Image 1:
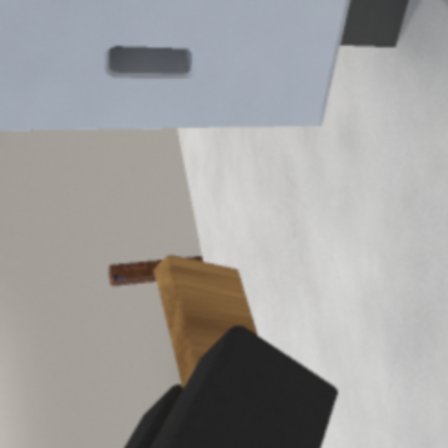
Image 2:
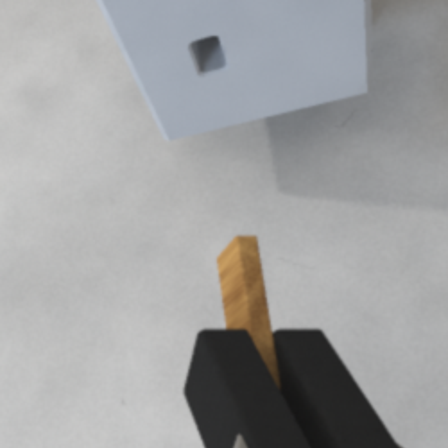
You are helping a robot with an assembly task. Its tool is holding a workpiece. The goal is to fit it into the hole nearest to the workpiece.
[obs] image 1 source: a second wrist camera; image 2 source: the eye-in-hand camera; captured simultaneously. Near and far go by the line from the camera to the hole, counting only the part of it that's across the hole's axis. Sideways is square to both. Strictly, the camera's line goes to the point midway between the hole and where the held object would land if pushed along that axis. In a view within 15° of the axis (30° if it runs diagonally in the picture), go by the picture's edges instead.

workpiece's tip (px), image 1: (197, 270)
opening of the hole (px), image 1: (151, 62)
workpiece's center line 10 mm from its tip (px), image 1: (213, 330)
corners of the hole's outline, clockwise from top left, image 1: (108, 48), (193, 51), (191, 76), (109, 74)
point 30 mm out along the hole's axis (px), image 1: (191, 200)
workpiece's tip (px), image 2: (236, 247)
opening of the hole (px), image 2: (209, 56)
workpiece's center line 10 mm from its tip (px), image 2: (243, 299)
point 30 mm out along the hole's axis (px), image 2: (229, 189)
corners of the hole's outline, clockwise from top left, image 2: (189, 44), (217, 35), (227, 69), (201, 76)
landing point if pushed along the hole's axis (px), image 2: (207, 52)
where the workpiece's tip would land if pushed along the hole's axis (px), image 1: (140, 63)

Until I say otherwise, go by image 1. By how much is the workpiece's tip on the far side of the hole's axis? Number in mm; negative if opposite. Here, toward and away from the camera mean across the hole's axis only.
-0.2

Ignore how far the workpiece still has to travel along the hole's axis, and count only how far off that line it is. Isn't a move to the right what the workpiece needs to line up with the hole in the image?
Yes

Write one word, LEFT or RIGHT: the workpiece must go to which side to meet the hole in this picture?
RIGHT

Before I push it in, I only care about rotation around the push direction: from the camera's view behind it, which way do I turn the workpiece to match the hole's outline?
Counterclockwise
